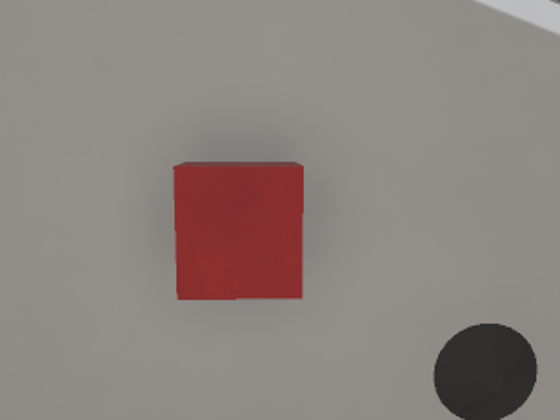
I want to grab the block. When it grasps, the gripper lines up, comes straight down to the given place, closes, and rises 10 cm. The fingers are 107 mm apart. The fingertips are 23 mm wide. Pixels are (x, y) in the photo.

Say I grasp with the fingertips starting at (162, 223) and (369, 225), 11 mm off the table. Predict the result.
It's held firmly, and lifts cleanly.
